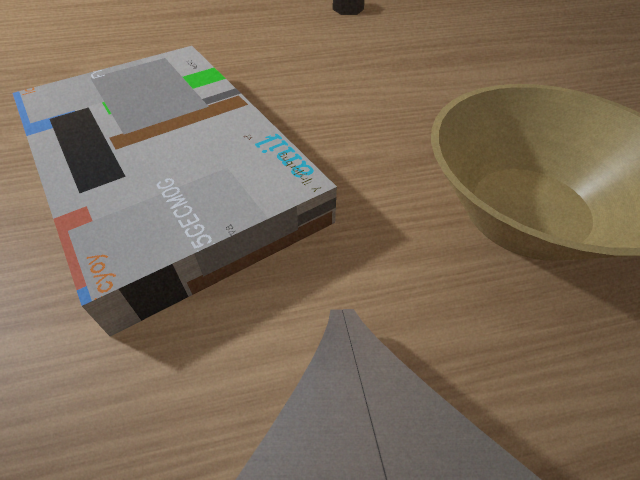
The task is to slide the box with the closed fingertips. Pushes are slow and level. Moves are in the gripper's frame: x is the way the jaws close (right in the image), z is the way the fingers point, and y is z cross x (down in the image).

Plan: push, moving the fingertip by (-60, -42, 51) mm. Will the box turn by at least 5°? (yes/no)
no
